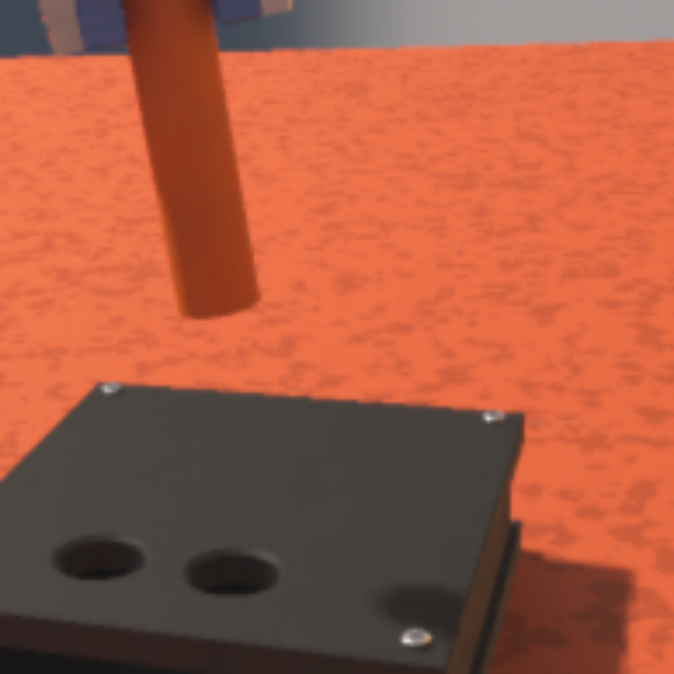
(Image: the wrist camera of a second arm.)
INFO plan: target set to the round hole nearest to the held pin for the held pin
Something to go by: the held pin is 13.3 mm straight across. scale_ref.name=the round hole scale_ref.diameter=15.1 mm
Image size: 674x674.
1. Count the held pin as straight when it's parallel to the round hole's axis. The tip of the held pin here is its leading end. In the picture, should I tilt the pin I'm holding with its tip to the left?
Yes
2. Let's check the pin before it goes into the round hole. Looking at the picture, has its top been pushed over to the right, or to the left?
Left
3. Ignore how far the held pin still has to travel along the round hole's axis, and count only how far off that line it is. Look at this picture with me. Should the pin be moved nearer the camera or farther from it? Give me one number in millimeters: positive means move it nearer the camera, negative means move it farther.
+5.4 mm
